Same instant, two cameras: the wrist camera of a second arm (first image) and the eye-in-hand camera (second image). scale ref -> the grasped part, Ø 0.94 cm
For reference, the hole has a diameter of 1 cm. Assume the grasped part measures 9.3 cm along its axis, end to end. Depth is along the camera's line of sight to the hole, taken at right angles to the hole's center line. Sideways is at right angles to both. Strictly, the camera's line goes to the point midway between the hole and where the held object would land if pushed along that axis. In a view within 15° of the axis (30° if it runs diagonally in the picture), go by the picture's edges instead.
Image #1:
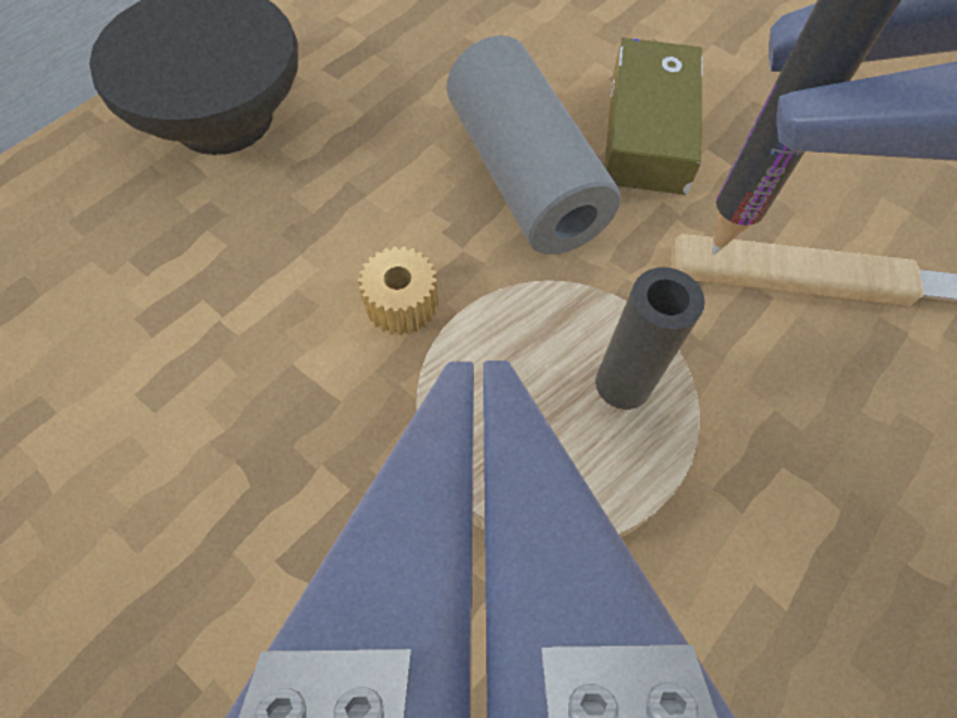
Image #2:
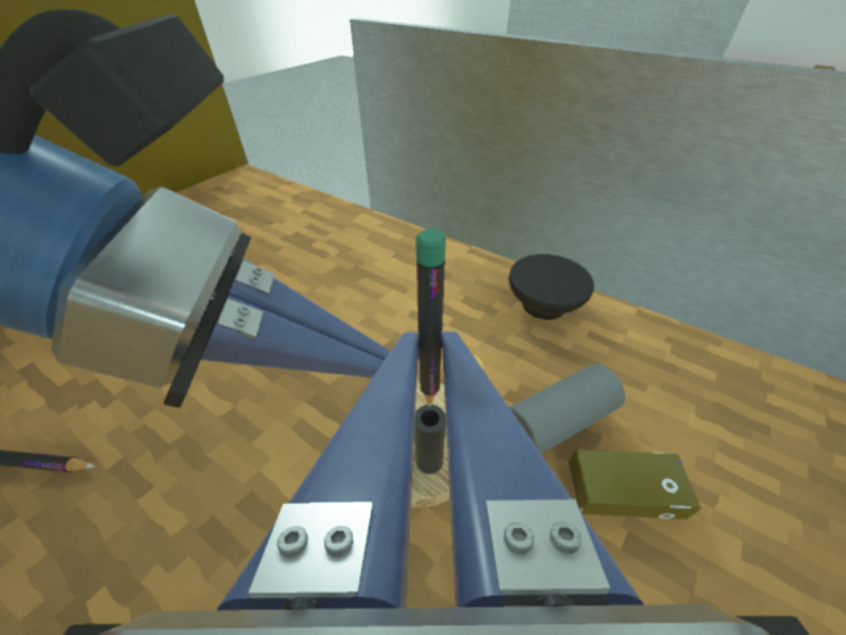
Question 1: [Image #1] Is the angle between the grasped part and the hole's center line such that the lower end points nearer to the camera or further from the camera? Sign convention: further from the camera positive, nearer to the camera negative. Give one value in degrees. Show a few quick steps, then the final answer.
If it were straight, the grasped part would be seen about 41° from end-on
It's seen about 41° from end-on
Its tail end leans 41 - 41 = 0°
So: 0
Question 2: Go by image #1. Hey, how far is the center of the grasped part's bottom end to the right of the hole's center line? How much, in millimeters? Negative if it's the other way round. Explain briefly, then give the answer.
Lower end at [713, 253], hole at [668, 297]
Gap along the axis ≈ 18.3 mm
Pushed straight in, it lands at [687, 299]
Its miss has a component of 17.9 px to the right
Scale that way ≈ 4.39 px/mm
Offset = 17.9 / 4.39 = 4.1 mm
So: 4.1
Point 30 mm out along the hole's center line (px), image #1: [711, 213]
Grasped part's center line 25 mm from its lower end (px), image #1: [762, 167]
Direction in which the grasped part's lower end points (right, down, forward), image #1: [-0.02, 0.45, 0.89]
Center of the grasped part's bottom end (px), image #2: [429, 405]
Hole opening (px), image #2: [429, 418]
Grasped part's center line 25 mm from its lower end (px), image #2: [429, 373]
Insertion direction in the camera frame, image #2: [0.00, 0.70, 0.71]
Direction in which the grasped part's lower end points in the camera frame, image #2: [0.00, 0.70, 0.71]
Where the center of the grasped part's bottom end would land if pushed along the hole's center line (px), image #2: [429, 425]
